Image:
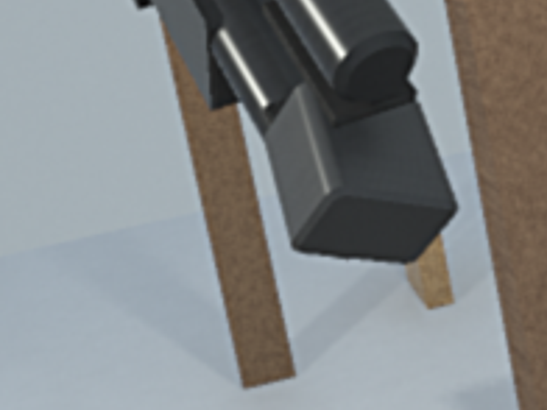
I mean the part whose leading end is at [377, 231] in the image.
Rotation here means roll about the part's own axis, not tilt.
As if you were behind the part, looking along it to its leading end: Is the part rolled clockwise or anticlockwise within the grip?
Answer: anticlockwise
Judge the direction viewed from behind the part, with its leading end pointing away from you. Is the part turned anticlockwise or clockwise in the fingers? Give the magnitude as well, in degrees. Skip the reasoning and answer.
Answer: anticlockwise, 26°
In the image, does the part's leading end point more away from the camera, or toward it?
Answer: toward
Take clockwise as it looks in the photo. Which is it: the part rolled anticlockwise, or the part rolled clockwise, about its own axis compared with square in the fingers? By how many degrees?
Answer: clockwise, 26°
